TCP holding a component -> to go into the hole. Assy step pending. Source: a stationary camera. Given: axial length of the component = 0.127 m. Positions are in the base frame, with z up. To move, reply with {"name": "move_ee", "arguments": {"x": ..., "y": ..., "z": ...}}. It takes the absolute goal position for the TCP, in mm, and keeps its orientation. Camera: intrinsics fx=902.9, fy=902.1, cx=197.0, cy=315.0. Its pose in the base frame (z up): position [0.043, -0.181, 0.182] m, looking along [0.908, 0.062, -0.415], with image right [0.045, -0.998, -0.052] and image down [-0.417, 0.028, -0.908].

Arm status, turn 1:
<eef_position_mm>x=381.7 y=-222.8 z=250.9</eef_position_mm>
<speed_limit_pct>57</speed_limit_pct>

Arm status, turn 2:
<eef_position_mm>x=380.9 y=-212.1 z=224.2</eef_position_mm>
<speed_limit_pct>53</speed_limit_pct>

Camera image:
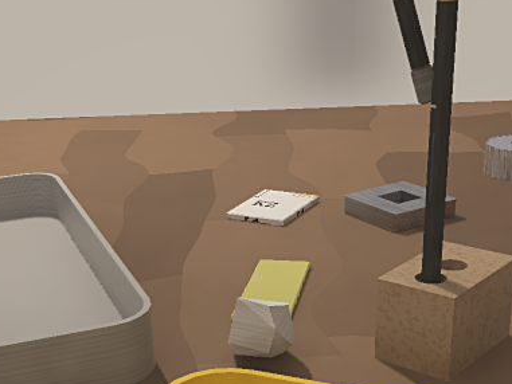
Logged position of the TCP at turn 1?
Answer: x=381.7 y=-222.8 z=250.9
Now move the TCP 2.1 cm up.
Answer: {"name": "move_ee", "arguments": {"x": 380.9, "y": -212.1, "z": 245.2}}
